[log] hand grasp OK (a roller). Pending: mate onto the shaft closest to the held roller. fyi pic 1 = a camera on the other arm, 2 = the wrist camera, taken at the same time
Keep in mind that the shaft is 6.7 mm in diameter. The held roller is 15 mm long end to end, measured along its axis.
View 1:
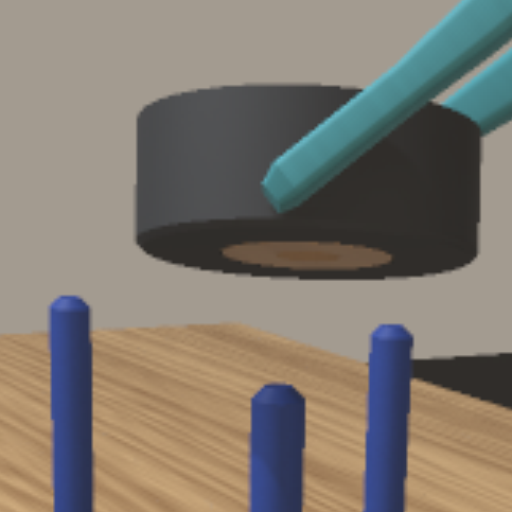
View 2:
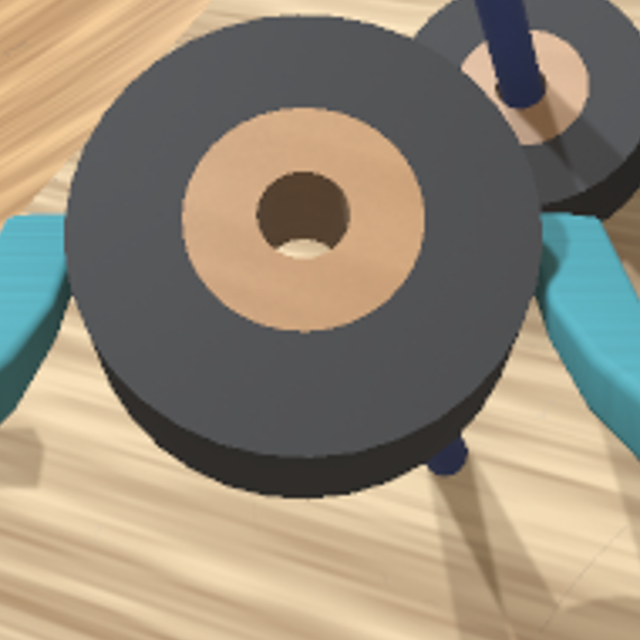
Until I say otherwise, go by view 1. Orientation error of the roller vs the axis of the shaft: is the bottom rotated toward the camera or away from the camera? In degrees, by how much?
toward, 15°
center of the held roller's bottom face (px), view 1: (307, 256)
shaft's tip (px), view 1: (278, 386)
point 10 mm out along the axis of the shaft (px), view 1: (280, 304)
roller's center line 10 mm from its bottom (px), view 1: (309, 172)
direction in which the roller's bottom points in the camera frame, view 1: [-0.02, 1.00, 0.04]
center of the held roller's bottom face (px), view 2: (303, 278)
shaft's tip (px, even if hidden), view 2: (342, 304)
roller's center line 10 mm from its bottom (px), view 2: (303, 236)
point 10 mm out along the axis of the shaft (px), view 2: (319, 270)
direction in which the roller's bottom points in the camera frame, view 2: [0.00, 0.54, 0.84]
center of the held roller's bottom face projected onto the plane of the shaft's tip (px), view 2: (342, 332)
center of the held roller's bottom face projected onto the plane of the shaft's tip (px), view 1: (304, 387)
